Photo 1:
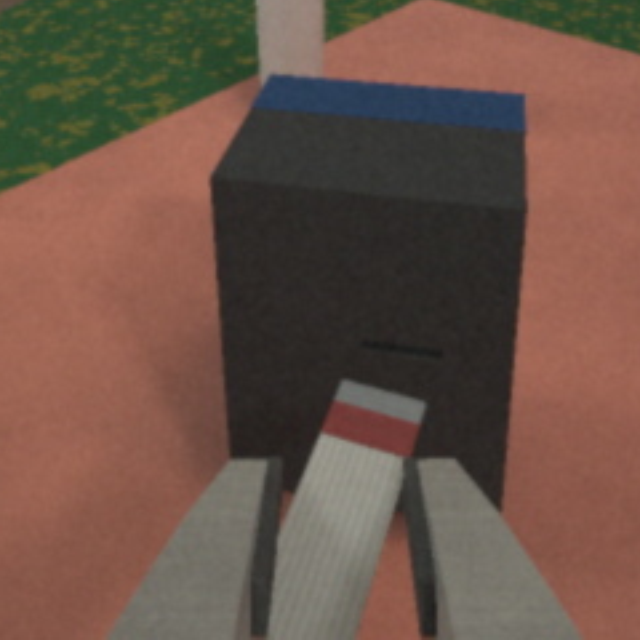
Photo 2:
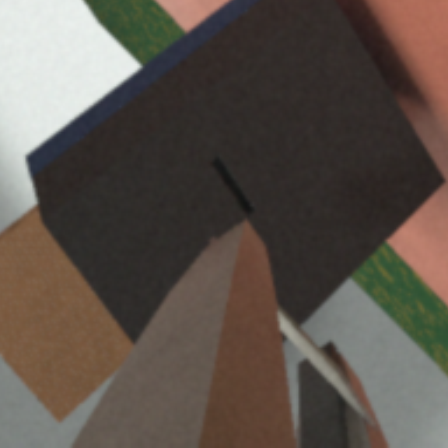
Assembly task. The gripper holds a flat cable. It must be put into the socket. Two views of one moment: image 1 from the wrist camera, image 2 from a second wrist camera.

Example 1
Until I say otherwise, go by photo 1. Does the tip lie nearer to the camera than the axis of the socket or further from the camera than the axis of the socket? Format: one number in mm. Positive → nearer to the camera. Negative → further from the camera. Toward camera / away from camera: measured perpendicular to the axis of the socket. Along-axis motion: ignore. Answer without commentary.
10

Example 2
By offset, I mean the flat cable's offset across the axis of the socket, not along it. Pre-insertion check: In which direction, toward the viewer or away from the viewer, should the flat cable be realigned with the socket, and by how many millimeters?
Away from the viewer, 10 mm

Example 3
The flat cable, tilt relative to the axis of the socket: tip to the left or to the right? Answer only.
right

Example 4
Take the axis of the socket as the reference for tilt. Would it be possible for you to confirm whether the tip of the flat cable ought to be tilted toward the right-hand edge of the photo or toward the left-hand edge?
It ought to be tilted toward the left-hand edge.

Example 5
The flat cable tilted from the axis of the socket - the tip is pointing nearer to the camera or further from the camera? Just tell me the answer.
nearer
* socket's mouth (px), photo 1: (401, 350)
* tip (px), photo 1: (383, 393)
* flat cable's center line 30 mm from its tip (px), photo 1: (315, 582)
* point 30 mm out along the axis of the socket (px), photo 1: (377, 495)
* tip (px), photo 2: (229, 264)
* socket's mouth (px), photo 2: (233, 186)
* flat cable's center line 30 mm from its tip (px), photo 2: (324, 365)
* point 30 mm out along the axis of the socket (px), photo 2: (291, 245)
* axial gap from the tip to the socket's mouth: 20 mm
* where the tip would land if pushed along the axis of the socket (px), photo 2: (197, 221)
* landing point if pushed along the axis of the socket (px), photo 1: (399, 306)
